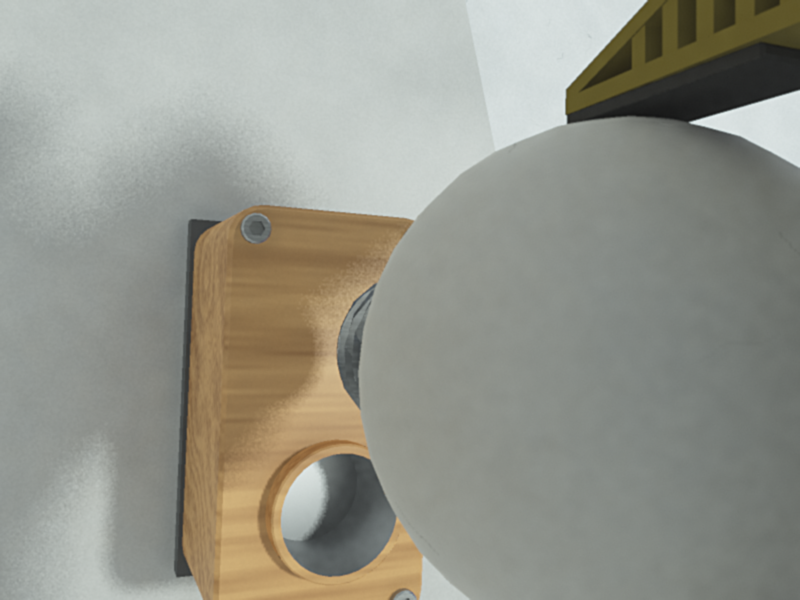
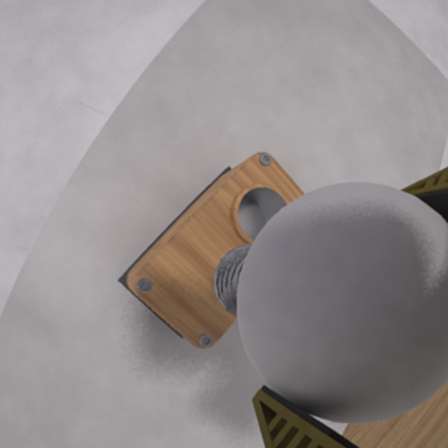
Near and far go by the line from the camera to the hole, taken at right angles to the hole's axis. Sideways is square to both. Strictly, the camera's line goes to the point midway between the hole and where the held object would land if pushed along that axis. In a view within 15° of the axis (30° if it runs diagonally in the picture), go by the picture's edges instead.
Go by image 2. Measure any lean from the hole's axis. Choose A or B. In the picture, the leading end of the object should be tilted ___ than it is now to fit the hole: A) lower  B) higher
A

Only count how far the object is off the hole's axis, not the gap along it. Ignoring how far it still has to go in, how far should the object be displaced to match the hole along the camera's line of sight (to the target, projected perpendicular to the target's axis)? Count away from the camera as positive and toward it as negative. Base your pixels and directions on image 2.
+27.9 mm

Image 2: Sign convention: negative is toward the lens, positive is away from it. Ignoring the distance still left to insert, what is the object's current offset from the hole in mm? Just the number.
-27.9

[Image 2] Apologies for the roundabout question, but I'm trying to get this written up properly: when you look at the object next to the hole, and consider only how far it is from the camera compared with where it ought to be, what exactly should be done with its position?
Move it farther from the camera

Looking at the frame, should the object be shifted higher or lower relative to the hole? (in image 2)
Higher

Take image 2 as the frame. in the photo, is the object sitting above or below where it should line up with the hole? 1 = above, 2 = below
2

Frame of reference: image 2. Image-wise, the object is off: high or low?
Low
